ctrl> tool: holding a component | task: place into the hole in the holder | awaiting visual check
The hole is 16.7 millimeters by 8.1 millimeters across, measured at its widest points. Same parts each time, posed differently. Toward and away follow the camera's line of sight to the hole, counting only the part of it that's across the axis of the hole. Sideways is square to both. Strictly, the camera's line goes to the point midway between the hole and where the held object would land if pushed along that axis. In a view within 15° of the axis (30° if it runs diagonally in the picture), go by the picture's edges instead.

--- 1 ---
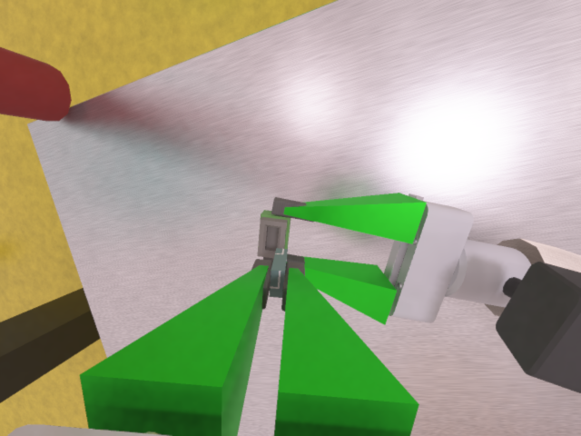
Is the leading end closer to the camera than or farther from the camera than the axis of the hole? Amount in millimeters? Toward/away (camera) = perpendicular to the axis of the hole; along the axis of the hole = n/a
farther, 7 mm
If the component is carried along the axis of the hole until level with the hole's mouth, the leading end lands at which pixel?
[282, 254]
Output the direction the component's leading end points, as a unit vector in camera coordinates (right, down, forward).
[0.02, -0.26, 0.97]

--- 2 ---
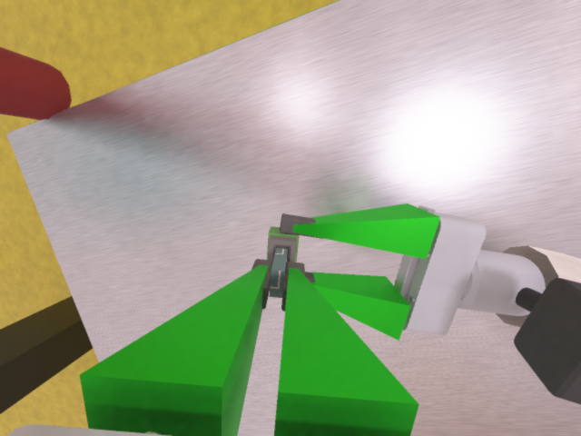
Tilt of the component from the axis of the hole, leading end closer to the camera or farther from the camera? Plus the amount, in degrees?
0°
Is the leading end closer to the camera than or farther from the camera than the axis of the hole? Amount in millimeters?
0 mm
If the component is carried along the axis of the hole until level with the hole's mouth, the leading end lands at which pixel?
[281, 259]
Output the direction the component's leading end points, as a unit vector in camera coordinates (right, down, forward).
[0.02, -0.26, 0.97]

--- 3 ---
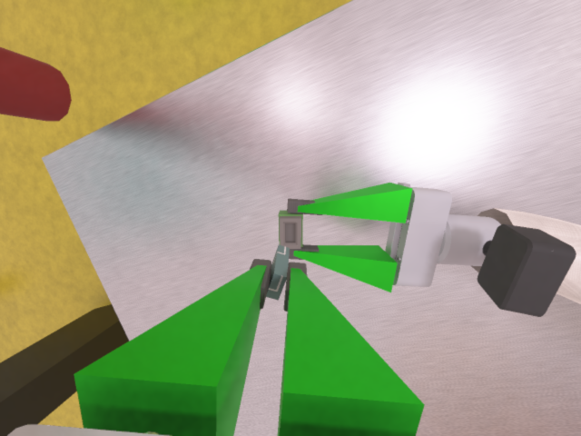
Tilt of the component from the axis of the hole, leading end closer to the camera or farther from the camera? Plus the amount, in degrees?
closer, 8°
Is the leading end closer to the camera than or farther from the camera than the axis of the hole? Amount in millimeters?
farther, 1 mm
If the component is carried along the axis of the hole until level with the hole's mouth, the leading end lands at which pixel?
[284, 234]
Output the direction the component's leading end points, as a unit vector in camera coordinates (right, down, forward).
[0.02, -0.40, 0.92]

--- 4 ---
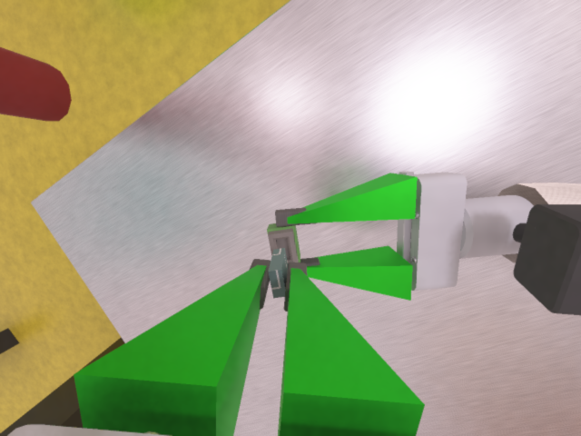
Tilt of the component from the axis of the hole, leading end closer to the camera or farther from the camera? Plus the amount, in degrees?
0°
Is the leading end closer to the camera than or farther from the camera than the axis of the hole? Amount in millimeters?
0 mm
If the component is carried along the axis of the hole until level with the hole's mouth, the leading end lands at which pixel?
[283, 250]
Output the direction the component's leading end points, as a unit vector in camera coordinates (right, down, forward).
[0.01, -0.26, 0.97]

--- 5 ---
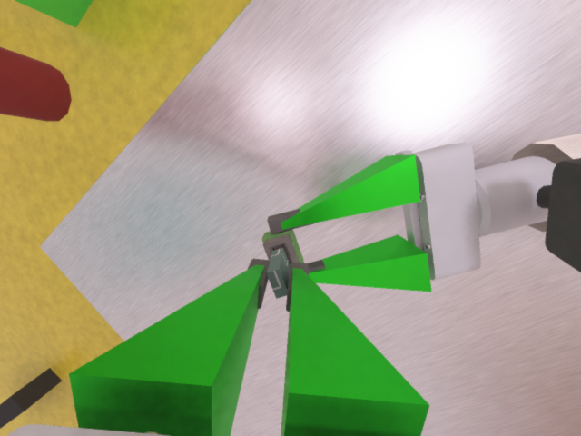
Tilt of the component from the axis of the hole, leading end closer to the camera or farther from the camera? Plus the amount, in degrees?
0°
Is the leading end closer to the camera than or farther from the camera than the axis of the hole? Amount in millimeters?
0 mm
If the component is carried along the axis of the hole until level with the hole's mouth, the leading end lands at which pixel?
[282, 258]
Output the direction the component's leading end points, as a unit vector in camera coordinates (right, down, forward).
[0.03, -0.25, 0.97]

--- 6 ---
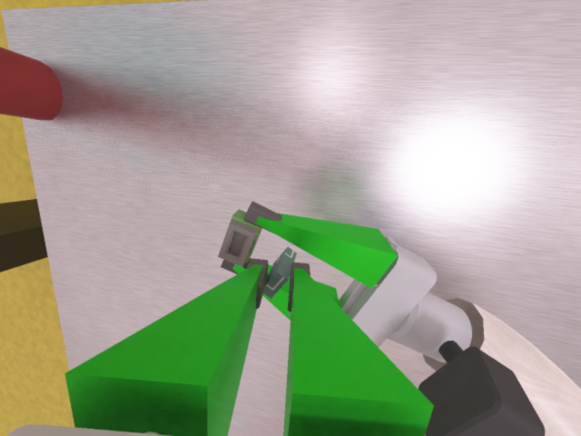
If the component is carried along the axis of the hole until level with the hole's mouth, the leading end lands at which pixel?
[285, 257]
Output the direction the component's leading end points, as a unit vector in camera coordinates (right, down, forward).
[0.16, -0.34, 0.93]

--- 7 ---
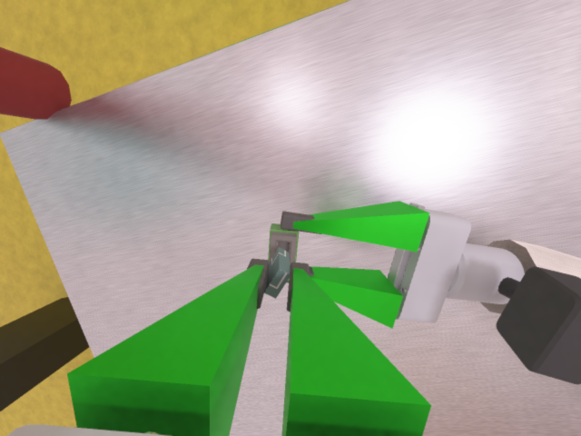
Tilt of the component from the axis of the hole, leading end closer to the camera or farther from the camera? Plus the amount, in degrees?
0°
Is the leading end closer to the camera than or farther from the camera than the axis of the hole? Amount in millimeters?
0 mm
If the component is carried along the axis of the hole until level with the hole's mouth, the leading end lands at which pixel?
[278, 253]
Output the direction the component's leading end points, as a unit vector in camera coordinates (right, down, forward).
[-0.06, -0.27, 0.96]

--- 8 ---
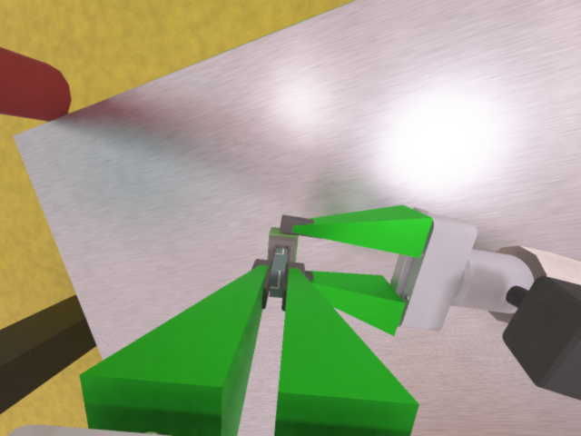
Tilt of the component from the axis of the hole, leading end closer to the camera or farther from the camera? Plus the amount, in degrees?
0°
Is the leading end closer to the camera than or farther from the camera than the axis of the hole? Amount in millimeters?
closer, 3 mm
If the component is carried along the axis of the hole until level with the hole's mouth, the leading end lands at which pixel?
[282, 255]
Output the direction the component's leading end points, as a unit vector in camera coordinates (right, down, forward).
[0.02, -0.26, 0.97]
